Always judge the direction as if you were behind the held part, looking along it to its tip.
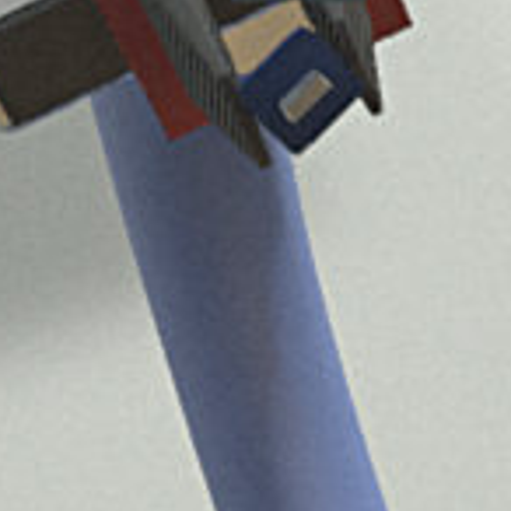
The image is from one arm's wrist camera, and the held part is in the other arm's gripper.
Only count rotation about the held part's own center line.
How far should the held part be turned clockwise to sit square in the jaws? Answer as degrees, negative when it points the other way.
-19.2
